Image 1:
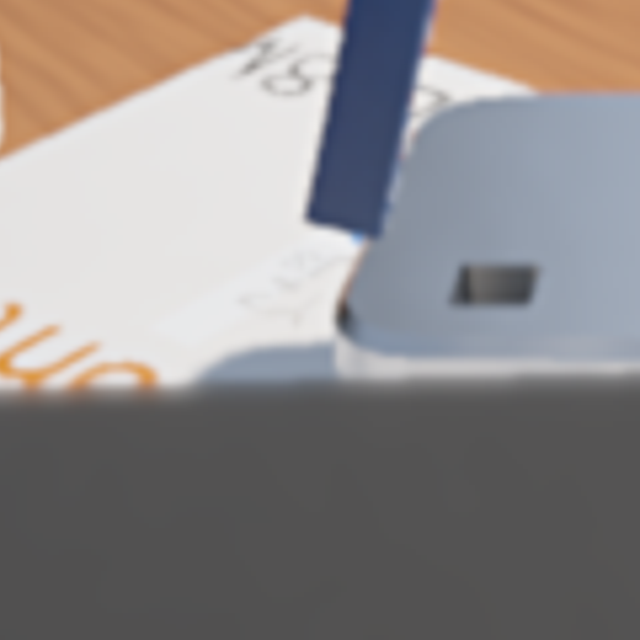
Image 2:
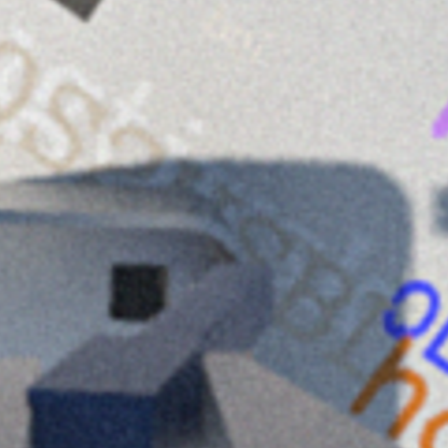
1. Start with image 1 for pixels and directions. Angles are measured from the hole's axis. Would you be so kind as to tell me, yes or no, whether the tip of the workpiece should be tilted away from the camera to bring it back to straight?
No
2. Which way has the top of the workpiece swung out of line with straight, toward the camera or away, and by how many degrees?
Toward the camera, 4°
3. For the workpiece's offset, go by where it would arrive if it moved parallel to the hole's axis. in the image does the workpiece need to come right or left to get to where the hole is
right
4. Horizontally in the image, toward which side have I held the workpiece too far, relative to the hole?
The left.
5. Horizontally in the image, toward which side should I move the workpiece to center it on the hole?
The right.
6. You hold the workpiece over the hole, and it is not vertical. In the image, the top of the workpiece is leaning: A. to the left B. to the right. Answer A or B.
B
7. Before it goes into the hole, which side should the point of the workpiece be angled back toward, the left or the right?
It should be angled back toward the right.
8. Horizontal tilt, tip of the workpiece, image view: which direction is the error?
Left
